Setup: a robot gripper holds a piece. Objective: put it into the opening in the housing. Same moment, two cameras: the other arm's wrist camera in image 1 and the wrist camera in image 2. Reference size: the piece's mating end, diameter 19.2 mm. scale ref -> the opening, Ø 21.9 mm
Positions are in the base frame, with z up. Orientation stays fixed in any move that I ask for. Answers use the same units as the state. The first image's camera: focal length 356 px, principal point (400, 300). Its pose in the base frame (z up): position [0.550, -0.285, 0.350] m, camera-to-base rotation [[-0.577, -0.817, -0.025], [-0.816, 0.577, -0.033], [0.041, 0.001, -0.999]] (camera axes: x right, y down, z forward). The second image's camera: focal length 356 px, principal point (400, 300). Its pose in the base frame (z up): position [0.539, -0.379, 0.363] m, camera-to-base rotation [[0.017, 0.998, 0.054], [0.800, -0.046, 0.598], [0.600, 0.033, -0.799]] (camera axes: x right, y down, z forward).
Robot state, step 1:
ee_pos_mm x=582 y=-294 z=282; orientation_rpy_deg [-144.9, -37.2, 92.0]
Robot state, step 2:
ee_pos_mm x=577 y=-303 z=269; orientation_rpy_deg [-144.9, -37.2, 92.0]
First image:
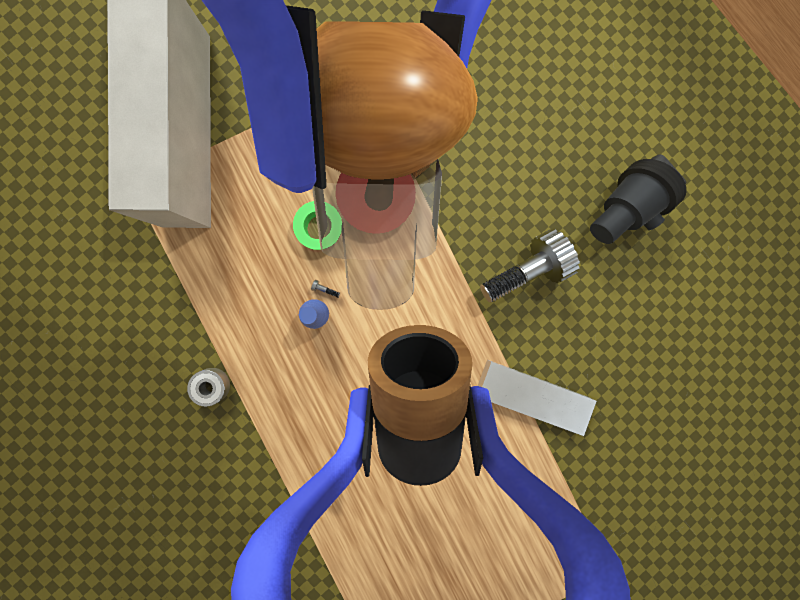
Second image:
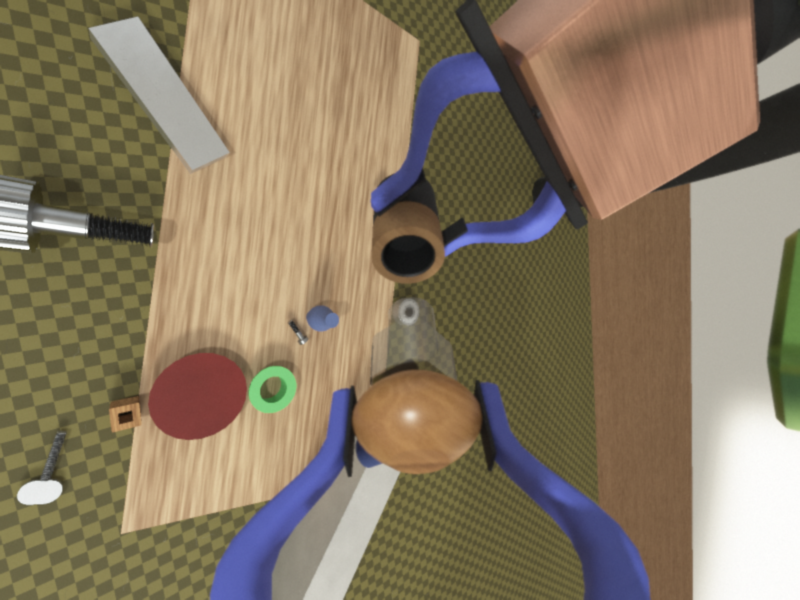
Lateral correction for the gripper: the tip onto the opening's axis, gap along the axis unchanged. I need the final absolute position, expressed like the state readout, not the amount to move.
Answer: x=567 y=-309 z=276
